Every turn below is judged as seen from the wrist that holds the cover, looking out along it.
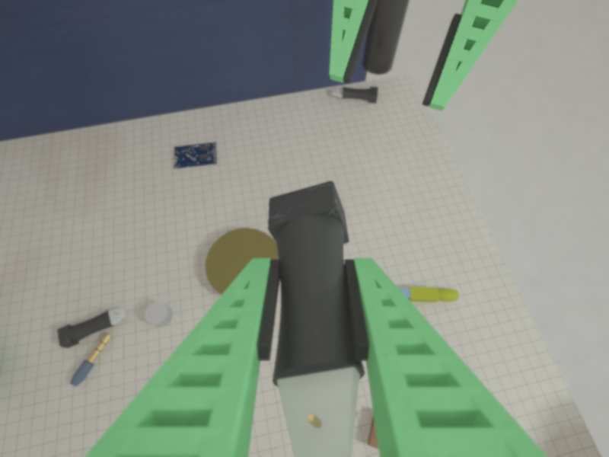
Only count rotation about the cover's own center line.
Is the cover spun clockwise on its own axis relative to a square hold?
no
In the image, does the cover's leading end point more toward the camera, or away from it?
away
